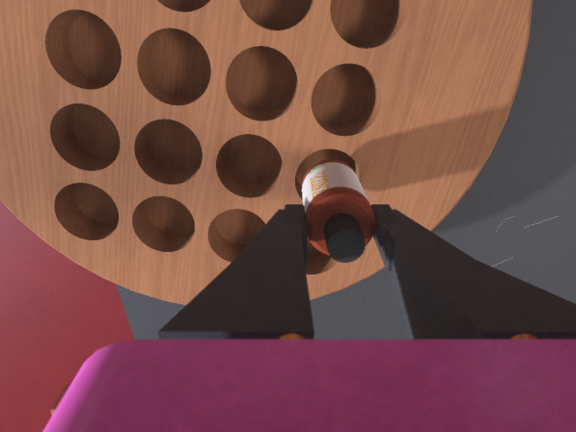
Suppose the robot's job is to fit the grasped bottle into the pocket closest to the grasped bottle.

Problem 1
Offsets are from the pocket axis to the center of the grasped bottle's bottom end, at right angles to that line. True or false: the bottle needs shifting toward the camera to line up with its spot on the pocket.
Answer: False
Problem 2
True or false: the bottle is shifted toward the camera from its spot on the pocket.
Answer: True
